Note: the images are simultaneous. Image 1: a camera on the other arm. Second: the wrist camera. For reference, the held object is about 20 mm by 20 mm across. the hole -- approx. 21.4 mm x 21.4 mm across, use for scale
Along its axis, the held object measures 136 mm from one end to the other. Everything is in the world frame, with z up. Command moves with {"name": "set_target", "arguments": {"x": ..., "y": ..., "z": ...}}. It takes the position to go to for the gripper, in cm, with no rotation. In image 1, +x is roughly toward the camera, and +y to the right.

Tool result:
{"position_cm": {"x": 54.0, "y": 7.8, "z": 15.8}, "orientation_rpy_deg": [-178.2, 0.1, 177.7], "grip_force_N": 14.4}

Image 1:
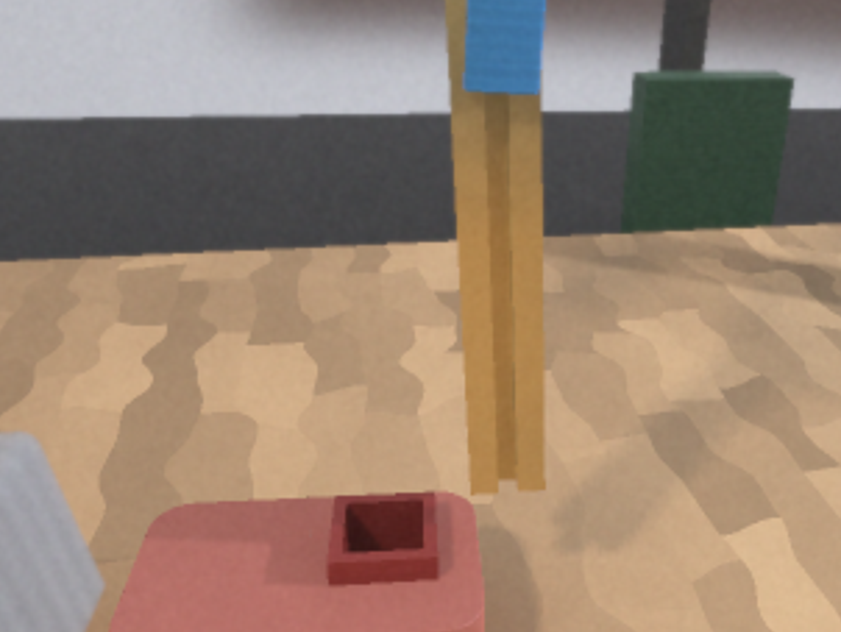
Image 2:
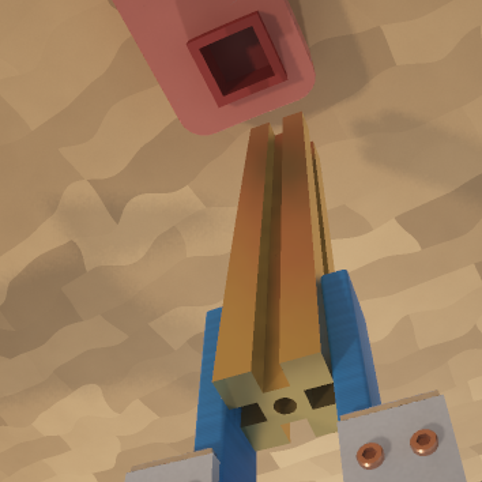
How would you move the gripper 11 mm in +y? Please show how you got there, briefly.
Now at {"x": 54.0, "y": 7.8, "z": 15.8}
Move by {"x": 0.0, "y": 1.1, "z": 0.0}
x: 54.0 + 0.0 = 54.0
y: 7.8 + 1.1 = 8.9
z: 15.8 + 0.0 = 15.8
=> {"name": "set_target", "arguments": {"x": 54.0, "y": 8.9, "z": 15.8}}
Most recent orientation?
[-178.2, 0.1, 177.7]
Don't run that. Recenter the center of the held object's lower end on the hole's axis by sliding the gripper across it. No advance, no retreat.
{"name": "set_target", "arguments": {"x": 54.5, "y": 4.4, "z": 15.8}}
